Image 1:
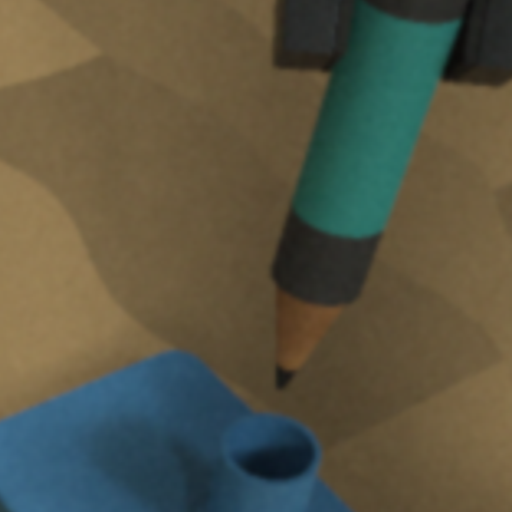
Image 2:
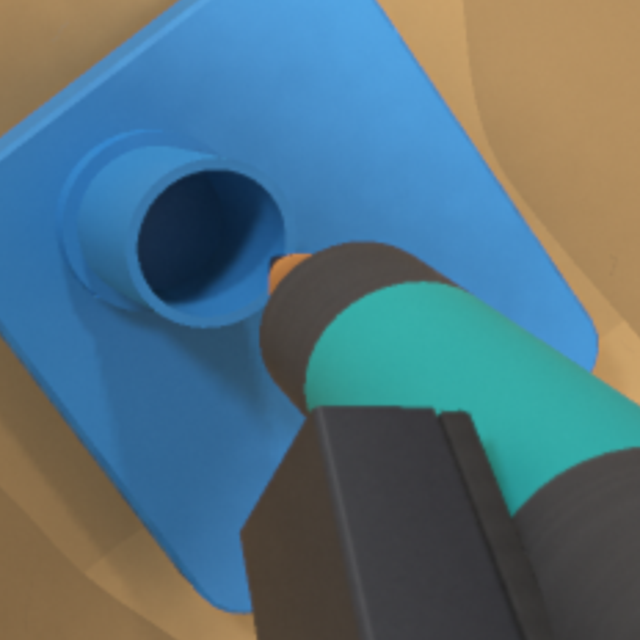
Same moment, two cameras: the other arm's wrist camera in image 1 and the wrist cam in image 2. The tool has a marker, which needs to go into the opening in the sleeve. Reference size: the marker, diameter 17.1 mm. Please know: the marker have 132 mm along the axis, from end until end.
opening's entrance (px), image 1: (271, 448)
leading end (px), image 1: (279, 387)
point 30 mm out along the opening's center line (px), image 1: (300, 334)
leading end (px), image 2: (277, 262)
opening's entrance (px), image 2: (211, 243)
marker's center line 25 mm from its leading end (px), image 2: (355, 331)
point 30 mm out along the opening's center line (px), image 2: (316, 282)
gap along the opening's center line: 16.5 mm
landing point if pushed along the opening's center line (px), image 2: (222, 243)
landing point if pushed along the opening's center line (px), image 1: (264, 448)

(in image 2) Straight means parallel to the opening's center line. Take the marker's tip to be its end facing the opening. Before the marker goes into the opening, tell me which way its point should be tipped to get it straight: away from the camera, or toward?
Toward

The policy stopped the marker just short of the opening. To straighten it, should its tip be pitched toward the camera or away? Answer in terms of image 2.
Its tip should be pitched toward the camera.

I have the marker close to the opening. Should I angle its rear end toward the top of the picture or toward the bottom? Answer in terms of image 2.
Top

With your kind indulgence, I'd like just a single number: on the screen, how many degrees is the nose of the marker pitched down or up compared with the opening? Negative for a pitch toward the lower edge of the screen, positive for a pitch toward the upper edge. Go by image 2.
+8°

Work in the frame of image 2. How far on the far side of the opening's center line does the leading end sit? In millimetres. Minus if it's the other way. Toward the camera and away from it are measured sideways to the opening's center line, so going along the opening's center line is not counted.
1.3

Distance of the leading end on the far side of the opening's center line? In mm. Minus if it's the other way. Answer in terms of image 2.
1.3

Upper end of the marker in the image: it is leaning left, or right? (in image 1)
right
